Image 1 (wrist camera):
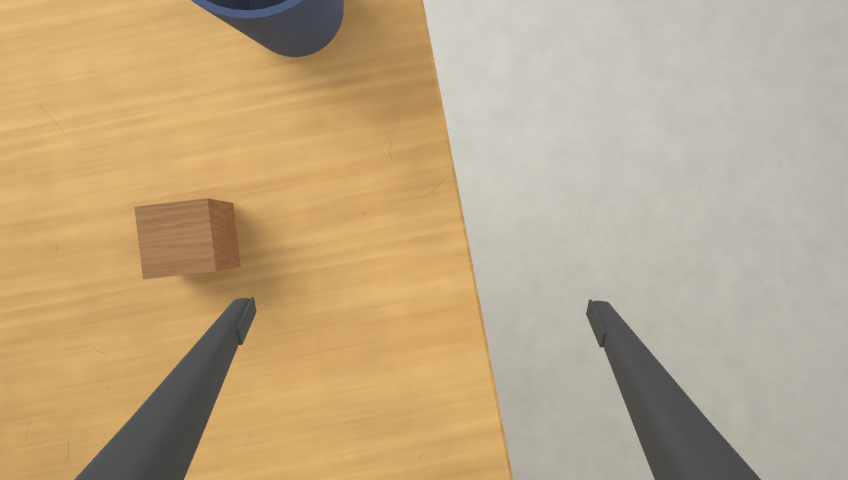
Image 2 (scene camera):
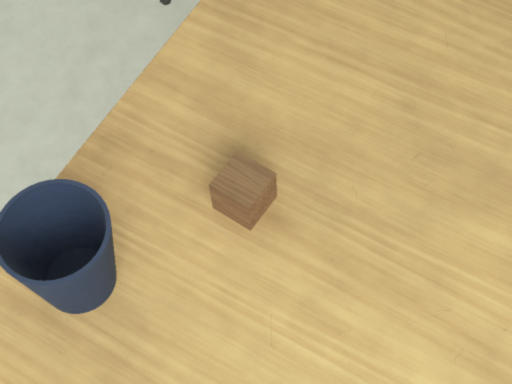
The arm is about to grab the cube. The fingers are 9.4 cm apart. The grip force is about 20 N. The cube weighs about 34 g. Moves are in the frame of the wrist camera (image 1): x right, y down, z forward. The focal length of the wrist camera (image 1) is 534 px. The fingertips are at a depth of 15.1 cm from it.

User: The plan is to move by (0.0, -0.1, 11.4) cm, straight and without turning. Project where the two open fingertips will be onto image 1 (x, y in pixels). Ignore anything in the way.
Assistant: (327, 274) and (516, 276)

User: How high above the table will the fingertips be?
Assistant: 5.4 cm

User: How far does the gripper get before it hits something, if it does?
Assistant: All the way

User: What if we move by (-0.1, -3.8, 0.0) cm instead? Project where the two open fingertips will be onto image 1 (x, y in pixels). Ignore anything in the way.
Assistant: (253, 169) and (585, 172)
